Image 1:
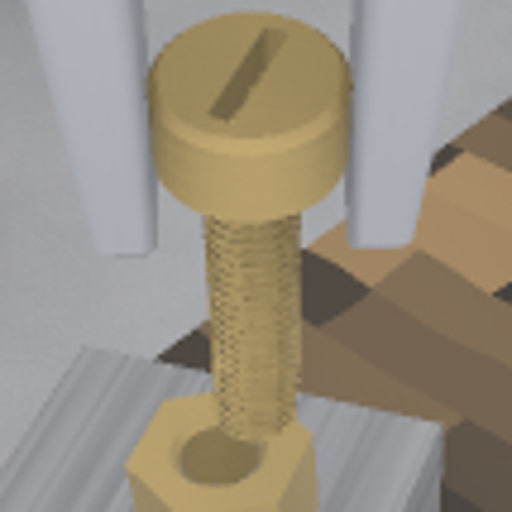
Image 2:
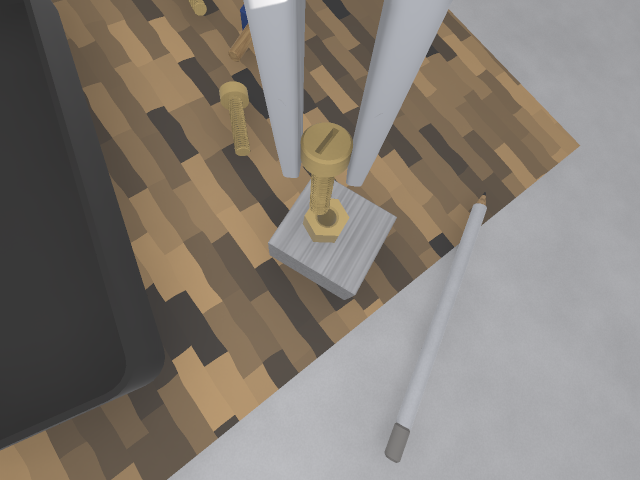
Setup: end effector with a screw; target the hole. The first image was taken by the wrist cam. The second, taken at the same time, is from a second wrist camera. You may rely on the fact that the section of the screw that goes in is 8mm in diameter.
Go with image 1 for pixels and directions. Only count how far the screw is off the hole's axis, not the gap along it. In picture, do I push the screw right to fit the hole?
No

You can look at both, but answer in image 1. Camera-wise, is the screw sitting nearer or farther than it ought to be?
nearer

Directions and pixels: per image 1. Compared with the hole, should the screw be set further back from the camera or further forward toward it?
Further back

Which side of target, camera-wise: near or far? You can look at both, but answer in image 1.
Near.

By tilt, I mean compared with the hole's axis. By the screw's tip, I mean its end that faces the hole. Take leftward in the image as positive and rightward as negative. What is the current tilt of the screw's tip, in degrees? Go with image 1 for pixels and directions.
4°

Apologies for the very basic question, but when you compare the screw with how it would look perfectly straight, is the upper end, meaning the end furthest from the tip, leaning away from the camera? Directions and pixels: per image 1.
No

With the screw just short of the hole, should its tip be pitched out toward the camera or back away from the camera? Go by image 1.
Out toward the camera

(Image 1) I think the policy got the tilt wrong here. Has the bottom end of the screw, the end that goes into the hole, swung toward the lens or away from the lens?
away
